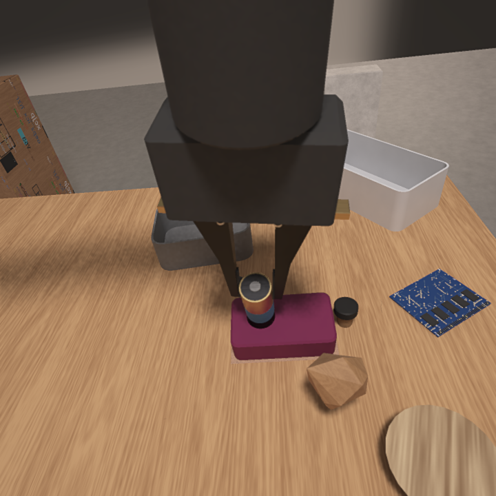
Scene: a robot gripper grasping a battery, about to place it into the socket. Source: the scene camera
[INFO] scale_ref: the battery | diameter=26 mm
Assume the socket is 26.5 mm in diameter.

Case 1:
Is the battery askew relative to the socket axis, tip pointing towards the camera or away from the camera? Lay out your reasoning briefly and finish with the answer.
Tip at [260, 309]
50 mm back along its center line: [255, 286]
If it were straight, that would be at [254, 275]
The difference has a component of 10.3 px towards the camera
At about 1.0 px/mm, that's 10.3 / 1.0 = 10.3 mm
Its back end leans asin(10.3 / 50) = 12° that way, so its tip points away from the camera
So: away
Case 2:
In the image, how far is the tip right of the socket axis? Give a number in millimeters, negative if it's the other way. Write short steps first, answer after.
Tip at [260, 309], socket at [260, 316]
Gap along the axis ≈ 9.9 mm
Pushed straight in, it lands at [260, 315]
Its miss has a component of 0.2 px right
Scale that way ≈ 1.08 px/mm
Offset = 0.2 / 1.08 = 0.2 mm
So: +0.2
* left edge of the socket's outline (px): [246, 318]
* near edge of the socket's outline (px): [262, 328]
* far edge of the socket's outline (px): [259, 304]
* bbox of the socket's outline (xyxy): [246, 304, 275, 328]
